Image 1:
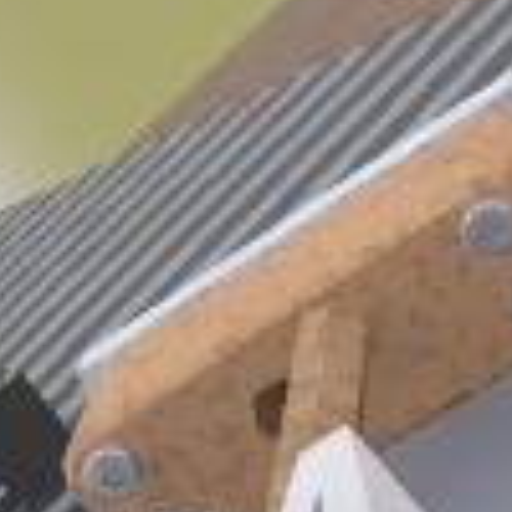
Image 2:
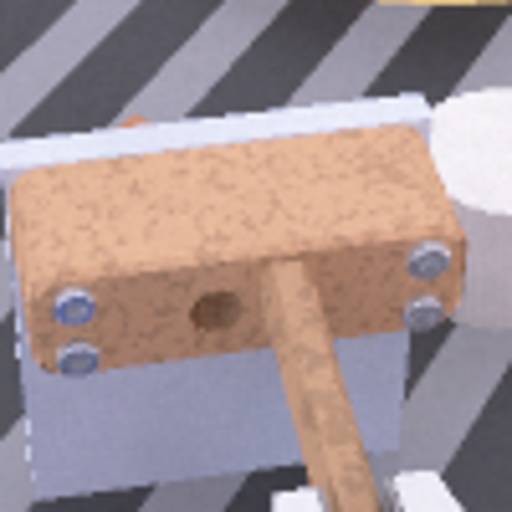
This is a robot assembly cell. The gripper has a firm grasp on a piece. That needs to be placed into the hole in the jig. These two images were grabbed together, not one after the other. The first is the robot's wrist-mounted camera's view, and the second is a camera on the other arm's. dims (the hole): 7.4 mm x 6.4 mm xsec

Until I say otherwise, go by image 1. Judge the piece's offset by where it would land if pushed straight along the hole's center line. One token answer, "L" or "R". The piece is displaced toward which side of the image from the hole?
R
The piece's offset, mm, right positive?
3 mm
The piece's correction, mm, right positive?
-3 mm
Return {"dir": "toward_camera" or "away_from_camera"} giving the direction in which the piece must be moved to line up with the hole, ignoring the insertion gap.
{"dir": "away_from_camera"}
